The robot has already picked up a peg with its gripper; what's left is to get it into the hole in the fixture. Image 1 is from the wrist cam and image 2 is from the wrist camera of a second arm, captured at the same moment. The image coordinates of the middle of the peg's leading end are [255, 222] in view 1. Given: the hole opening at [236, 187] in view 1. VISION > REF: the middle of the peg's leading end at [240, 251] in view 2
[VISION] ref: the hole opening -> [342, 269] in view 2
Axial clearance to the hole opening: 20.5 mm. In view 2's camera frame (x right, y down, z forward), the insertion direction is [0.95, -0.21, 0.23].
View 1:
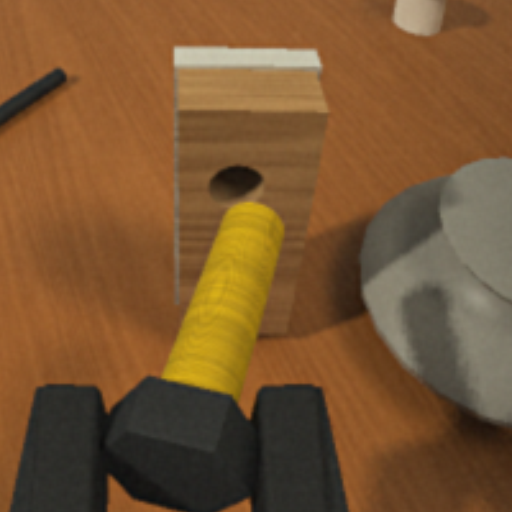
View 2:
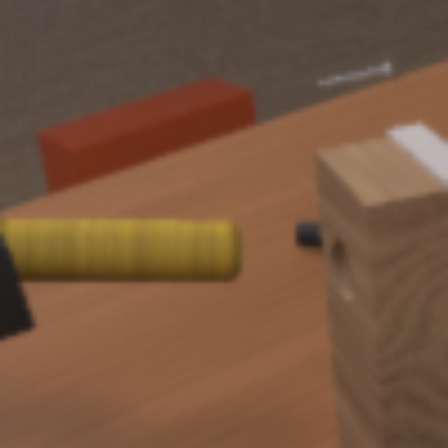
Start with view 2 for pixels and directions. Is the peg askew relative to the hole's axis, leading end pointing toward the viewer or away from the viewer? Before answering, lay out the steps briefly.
If it were straight, the peg would be seen about 78° from end-on
It's seen about 91° from end-on
Its back end leans 91 - 78 = 13° away from the viewer, so its leading end points toward the viewer
So: toward
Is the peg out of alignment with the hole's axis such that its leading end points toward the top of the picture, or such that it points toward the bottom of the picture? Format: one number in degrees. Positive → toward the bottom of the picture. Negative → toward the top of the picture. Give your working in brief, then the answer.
Leading end at [240, 251]
30 mm back along its center line: [82, 251]
If it were straight, that would be at [85, 284]
The difference has a component of 34.7 px toward the top of the picture
At about 5.34 px/mm, that's 34.7 / 5.34 = 6.5 mm
Its back end leans asin(6.5 / 30) = 13° that way, so its leading end points toward the bottom of the picture
So: 13
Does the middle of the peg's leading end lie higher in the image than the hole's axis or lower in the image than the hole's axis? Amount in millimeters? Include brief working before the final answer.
Leading end at [240, 251], hole at [342, 269]
Gap along the axis ≈ 20.5 mm
Pushed straight in, it lands at [342, 230]
Its miss has a component of 38.7 px toward the top of the picture
Scale that way ≈ 5.11 px/mm
Offset = 38.7 / 5.11 = 7.6 mm
So: higher, 7.6 mm
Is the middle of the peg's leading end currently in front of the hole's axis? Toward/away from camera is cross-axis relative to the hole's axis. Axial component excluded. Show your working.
View 2: leading end at [240, 251], hole at [342, 269]
View 1: leading end at [255, 222], hole at [236, 187]
Let g be the gap along the axis, d the offset away from view 2's camera, and s the offset downward in view 2
s ≈ -7.6 mm
In view 2 it looks 18.2 mm out along the axis: 0.96 g + 0.27 d = 18.2
In view 1 it looks 2.8 mm across the axis (right is positive): -0.95 d + 0.32 s = 2.8
Solving: g = 20.5 mm, d = -5.5 mm
So: yes
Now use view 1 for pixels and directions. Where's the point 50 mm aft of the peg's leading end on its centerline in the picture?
[181, 442]
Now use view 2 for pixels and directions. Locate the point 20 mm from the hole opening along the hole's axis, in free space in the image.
[245, 291]
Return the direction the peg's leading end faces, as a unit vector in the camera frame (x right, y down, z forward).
[1.00, 0.01, 0.02]
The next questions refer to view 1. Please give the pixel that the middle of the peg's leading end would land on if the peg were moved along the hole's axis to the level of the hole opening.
[246, 154]
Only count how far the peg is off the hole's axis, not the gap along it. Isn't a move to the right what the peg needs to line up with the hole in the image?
No
